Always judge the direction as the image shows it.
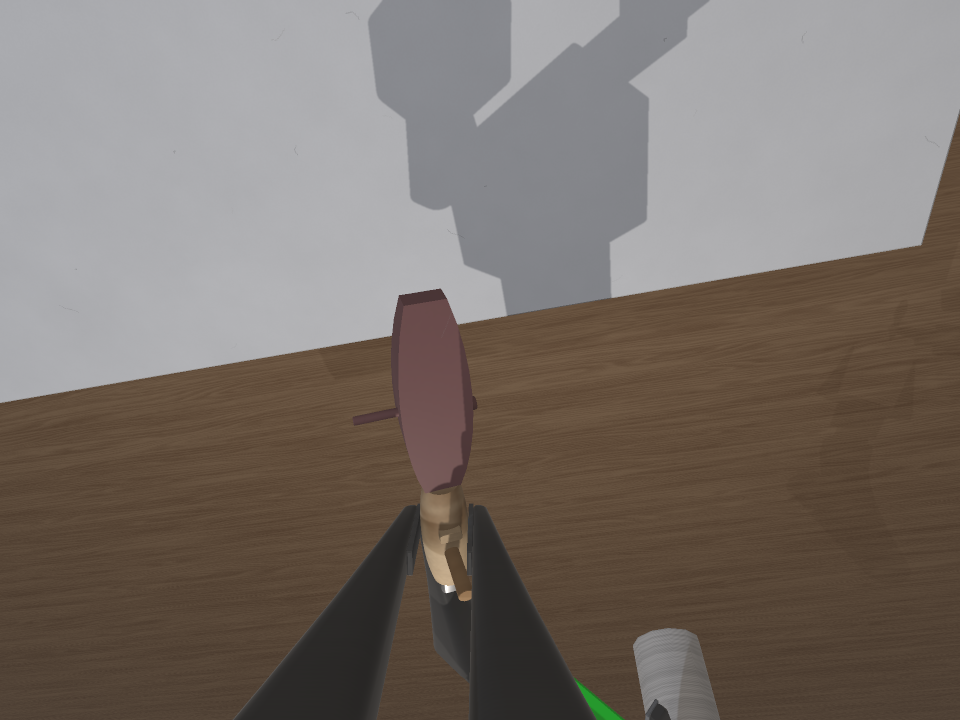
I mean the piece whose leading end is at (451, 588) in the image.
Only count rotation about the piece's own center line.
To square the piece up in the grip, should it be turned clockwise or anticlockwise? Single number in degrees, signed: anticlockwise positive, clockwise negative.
-17
